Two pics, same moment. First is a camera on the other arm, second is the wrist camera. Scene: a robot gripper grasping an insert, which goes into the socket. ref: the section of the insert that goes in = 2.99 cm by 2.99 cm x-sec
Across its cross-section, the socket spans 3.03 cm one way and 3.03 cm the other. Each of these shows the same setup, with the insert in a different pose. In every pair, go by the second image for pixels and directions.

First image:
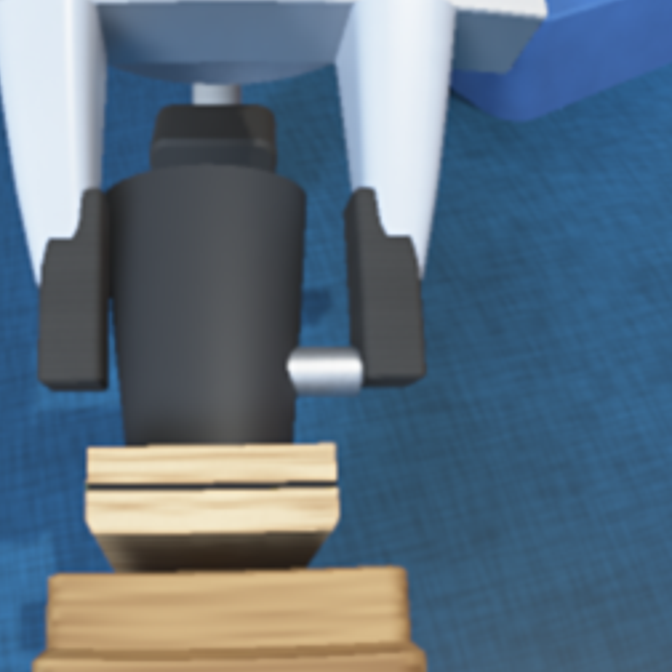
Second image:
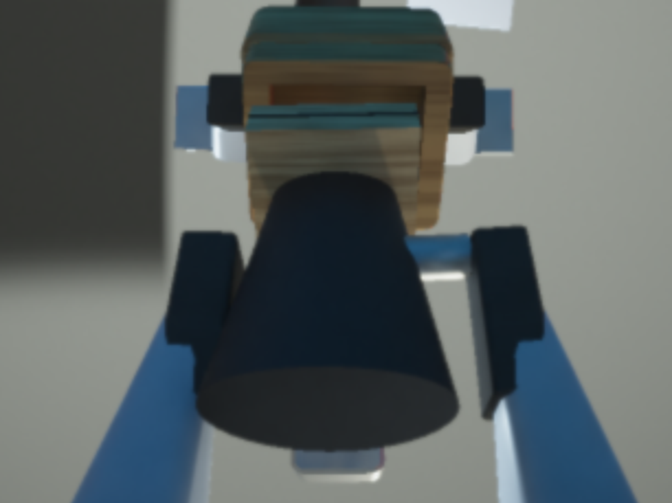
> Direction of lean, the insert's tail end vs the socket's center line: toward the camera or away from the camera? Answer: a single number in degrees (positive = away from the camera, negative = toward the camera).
0

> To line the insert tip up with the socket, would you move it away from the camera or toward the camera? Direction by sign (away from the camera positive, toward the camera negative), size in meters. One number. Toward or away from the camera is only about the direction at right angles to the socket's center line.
0.0000

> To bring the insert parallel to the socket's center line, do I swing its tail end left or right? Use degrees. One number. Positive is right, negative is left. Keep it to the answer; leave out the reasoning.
0

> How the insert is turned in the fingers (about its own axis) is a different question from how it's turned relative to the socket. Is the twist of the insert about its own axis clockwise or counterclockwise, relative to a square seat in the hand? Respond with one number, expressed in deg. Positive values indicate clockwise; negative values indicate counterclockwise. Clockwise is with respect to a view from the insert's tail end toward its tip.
0
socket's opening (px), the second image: (346, 152)

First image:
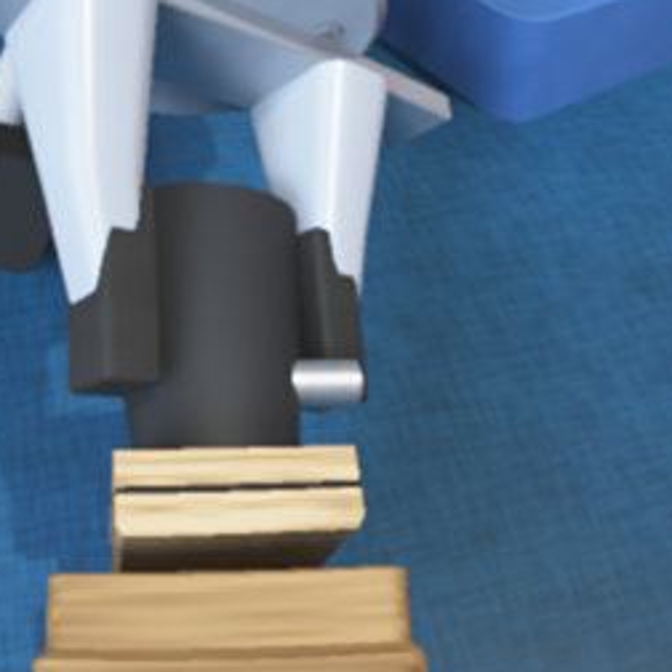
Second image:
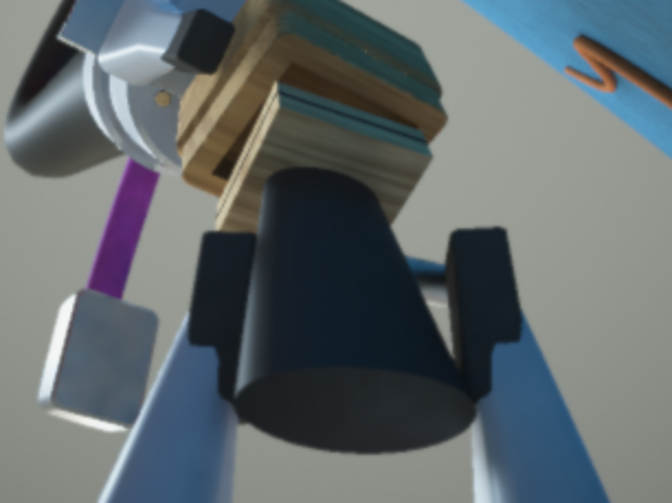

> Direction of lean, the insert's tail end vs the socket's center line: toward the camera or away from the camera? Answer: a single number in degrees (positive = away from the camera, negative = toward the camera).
-5

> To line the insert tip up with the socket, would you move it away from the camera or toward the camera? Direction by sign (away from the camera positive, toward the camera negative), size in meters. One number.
0.0001

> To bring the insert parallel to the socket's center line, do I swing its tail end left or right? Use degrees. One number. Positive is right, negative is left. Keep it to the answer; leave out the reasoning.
0

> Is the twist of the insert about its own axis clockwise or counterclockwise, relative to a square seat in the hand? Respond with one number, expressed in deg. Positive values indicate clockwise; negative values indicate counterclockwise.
27
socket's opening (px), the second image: (314, 151)

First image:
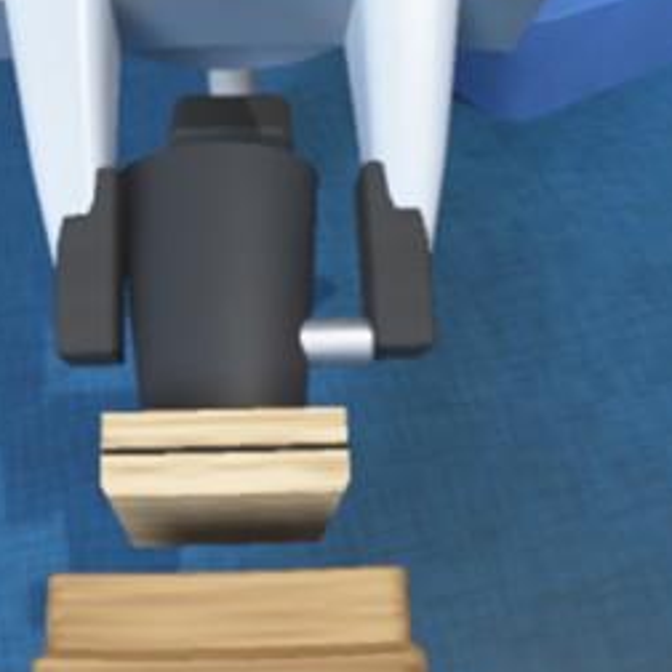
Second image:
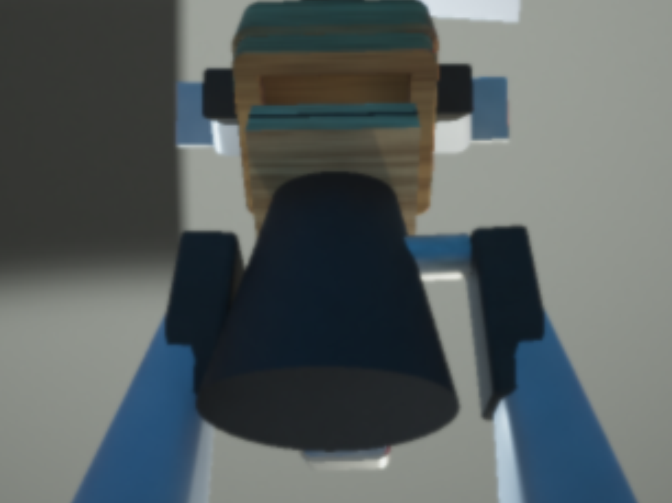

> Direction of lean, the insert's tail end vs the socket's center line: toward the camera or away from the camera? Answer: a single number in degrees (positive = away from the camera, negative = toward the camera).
0

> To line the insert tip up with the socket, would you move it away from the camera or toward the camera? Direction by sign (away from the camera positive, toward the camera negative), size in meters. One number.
0.0000

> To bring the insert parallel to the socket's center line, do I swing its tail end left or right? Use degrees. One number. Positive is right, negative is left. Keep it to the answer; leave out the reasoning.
0

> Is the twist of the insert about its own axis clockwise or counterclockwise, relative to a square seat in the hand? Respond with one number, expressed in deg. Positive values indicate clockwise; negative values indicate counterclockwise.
0
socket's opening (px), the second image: (336, 140)

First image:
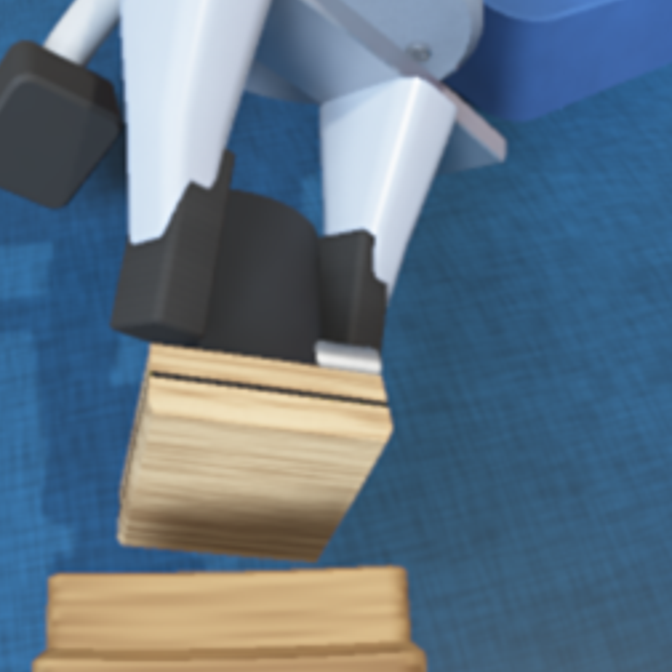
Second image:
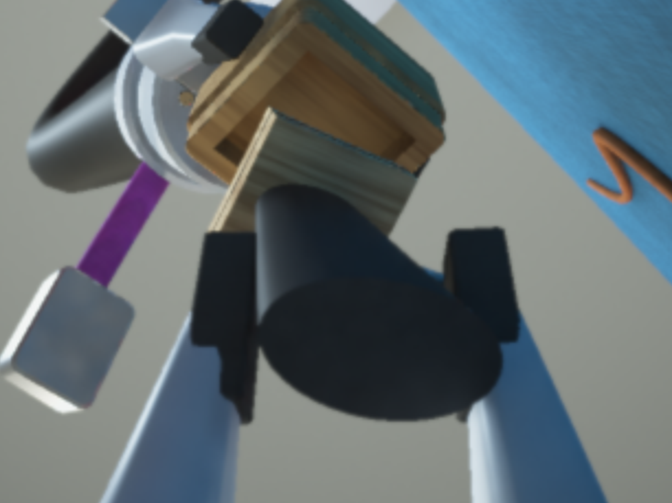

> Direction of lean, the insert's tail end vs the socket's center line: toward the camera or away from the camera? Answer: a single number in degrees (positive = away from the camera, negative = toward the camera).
-16

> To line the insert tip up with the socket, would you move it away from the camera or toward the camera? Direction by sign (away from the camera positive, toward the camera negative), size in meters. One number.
-0.0062

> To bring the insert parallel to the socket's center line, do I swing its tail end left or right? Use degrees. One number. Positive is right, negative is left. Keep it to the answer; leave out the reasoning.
-12

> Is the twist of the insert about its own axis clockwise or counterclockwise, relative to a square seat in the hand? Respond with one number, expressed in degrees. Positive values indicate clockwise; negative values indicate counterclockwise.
28
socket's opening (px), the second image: (314, 145)

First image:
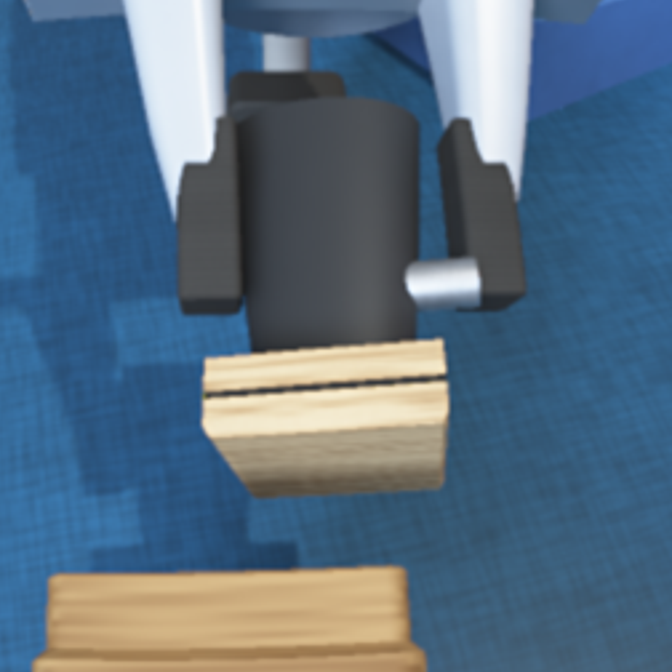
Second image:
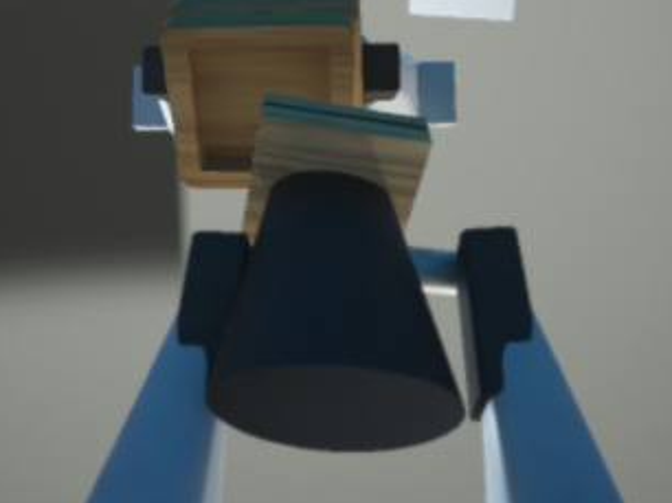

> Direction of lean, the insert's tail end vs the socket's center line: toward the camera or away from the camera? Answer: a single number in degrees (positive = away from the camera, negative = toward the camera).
0

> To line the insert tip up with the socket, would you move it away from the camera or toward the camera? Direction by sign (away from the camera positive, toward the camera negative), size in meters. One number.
-0.0002

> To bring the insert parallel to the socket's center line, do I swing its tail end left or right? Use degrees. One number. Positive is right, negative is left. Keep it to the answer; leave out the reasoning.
-2

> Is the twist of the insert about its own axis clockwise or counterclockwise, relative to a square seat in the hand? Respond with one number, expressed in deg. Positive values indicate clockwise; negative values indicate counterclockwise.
13
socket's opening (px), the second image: (261, 114)

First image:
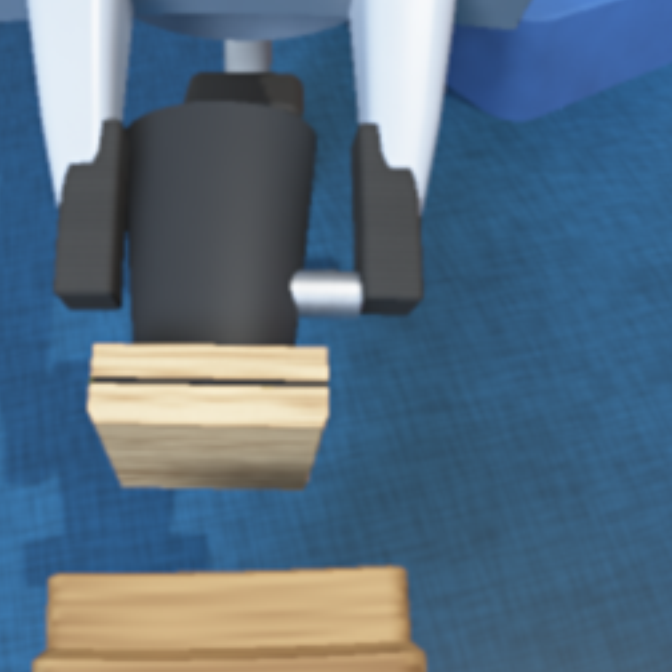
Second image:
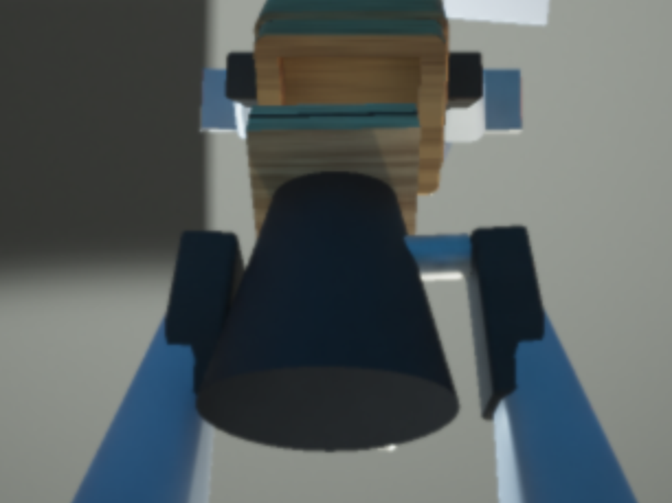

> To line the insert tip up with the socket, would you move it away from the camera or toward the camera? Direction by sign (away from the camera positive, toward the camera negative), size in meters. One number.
0.0001

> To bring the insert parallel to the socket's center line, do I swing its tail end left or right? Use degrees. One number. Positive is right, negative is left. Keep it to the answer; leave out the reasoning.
-3

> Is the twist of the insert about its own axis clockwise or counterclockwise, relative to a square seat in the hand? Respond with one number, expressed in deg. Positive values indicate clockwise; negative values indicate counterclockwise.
0
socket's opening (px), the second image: (350, 120)
